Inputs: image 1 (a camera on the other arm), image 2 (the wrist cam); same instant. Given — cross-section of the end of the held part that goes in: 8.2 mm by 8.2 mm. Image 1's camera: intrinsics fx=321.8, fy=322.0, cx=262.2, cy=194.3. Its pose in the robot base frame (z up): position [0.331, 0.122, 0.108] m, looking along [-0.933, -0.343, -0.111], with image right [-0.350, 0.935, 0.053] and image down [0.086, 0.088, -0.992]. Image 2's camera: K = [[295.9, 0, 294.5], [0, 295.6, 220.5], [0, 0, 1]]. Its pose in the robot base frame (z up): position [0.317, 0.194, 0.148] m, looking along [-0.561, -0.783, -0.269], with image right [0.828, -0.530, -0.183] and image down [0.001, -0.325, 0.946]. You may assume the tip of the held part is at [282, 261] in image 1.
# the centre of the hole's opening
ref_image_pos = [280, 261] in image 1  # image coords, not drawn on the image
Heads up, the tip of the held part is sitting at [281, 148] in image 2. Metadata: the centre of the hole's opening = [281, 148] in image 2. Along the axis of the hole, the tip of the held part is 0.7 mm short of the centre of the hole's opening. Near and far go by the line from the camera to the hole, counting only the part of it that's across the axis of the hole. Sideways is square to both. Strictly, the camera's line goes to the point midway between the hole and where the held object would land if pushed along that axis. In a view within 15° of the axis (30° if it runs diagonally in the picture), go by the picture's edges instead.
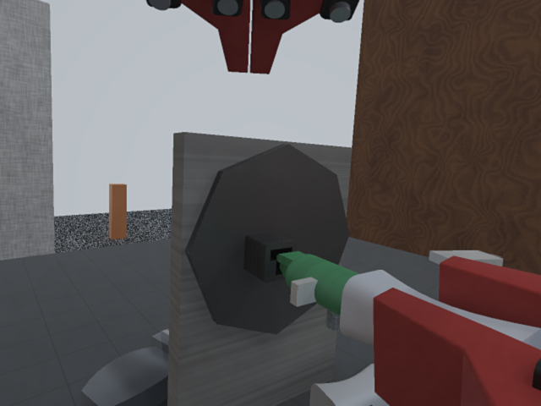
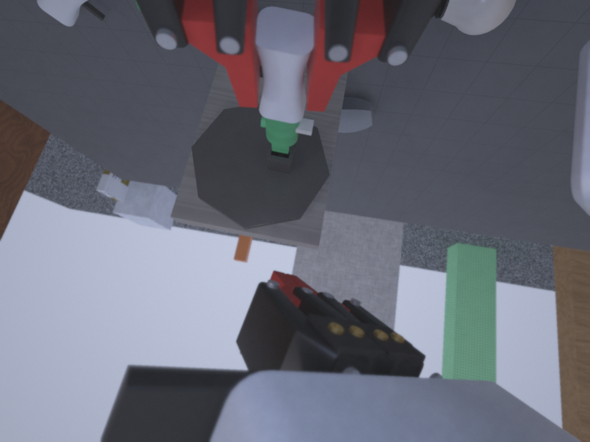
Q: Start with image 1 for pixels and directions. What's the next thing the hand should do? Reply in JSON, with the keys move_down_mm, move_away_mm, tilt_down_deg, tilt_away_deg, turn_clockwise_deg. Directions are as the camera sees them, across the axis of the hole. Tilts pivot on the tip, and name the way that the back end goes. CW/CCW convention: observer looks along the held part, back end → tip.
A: {"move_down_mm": 0.2, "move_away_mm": 0.2, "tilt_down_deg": 0, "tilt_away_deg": 0, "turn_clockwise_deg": 0}
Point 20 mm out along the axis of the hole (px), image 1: [321, 281]
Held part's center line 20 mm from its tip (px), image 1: [322, 281]
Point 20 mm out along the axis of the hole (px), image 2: [282, 126]
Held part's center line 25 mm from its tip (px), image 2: [282, 119]
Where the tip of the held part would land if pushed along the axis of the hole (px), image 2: [281, 149]
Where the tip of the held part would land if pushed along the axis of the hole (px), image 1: [280, 260]
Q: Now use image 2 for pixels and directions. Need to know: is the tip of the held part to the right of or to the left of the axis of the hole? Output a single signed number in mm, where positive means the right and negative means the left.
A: +0.1
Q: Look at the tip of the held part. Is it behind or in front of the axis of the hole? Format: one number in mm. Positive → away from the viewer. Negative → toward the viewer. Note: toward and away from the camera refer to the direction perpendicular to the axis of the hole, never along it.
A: -0.3
